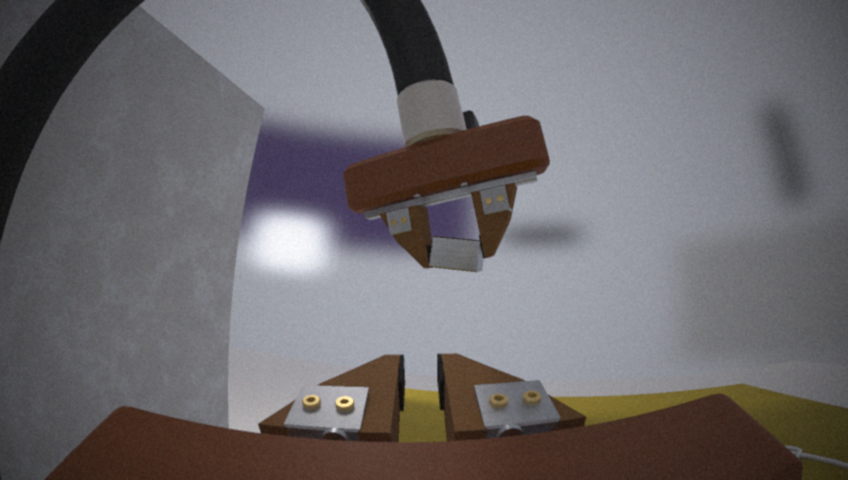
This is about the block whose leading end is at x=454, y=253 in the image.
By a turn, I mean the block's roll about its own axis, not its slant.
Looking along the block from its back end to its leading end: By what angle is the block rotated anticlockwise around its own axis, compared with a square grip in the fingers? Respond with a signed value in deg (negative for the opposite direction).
16
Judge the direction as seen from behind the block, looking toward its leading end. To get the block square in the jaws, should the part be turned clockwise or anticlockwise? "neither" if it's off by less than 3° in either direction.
Clockwise
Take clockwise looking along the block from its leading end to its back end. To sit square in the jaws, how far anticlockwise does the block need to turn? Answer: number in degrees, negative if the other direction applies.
16
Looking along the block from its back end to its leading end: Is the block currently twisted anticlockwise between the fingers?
Yes
